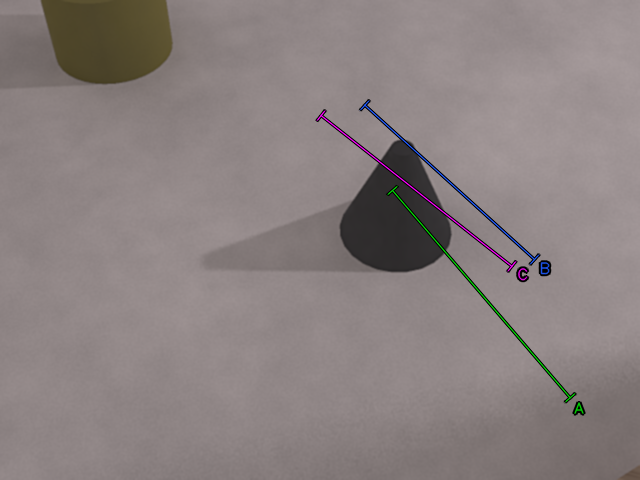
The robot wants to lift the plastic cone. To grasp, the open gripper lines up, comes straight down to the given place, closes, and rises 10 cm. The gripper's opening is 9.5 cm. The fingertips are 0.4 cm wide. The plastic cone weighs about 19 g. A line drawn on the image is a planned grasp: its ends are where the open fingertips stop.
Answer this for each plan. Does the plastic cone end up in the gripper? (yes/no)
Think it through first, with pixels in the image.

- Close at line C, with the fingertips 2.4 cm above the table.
Open fingertips: (321, 115) and (511, 266)
Way in: clear.
The fingers overlap it by 1.7 cm from their tips.
Width at the pads: 2.0 cm
Once gripped, the pads press on it about 25° from head-on.
Weight: about 19 g
Center of mass: (397, 206), 0.2 cm horizontally from the middle of where it's gripped
The pads can hold that.
Answer: yes
